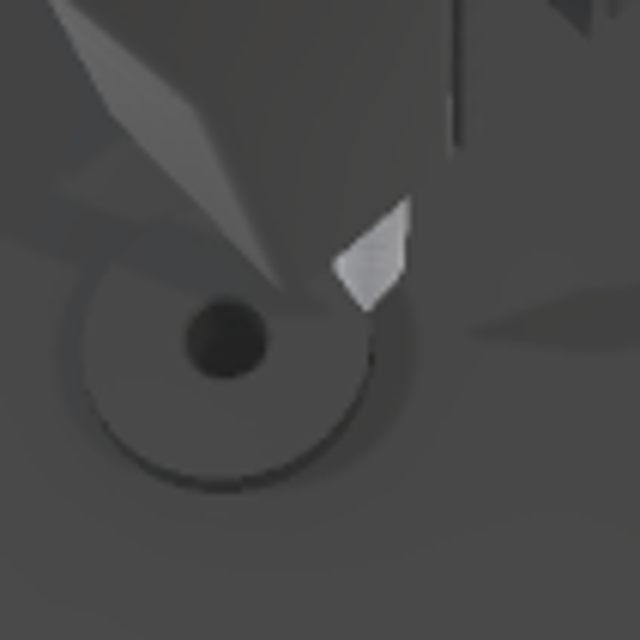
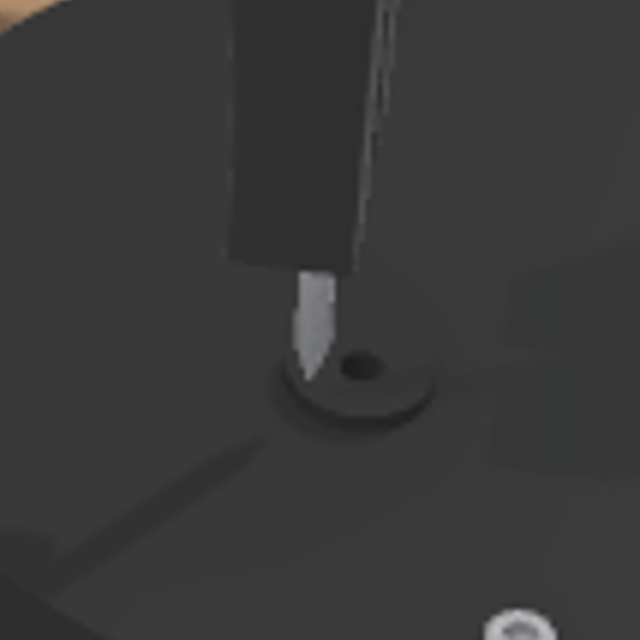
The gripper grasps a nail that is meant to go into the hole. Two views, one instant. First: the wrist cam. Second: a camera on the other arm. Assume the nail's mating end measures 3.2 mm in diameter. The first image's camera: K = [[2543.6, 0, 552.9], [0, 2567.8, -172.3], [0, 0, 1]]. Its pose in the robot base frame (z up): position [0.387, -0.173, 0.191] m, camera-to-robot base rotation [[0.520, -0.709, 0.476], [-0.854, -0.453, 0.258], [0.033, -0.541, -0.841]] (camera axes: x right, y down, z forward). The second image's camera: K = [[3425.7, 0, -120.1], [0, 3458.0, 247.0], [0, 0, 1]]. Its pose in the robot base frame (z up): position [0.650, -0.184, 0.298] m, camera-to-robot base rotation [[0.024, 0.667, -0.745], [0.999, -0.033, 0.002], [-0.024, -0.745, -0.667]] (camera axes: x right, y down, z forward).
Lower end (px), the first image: x=366, y=305
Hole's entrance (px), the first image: x=227, y=336
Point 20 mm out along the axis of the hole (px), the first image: x=191, y=154
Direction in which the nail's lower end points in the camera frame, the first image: [-0.08, 0.58, 0.81]
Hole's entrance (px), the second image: x=361, y=365
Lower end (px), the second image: x=309, y=378
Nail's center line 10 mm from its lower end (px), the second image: x=315, y=303
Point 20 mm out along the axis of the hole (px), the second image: x=376, y=202
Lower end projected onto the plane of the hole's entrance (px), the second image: x=308, y=397
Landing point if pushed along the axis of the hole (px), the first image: x=368, y=325
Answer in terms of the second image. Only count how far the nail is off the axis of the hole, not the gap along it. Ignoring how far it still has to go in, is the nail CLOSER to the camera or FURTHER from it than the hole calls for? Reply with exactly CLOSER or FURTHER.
CLOSER
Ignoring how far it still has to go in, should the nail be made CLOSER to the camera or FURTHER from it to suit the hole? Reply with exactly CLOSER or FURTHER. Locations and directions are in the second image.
FURTHER
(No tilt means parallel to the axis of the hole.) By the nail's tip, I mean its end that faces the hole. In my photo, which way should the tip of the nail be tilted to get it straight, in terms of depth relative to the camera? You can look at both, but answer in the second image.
Toward the camera
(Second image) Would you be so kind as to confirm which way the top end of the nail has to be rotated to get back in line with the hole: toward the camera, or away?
Away
